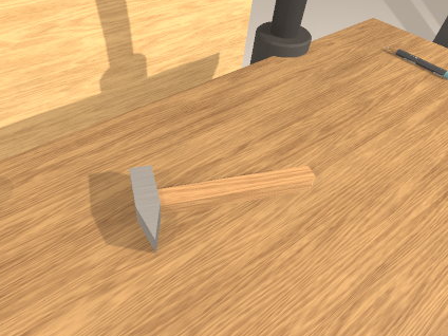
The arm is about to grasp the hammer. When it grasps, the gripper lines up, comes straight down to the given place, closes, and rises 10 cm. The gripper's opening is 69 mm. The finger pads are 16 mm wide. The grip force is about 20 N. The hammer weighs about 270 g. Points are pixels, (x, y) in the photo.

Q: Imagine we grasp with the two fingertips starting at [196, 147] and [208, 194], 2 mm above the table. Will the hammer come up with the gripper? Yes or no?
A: No
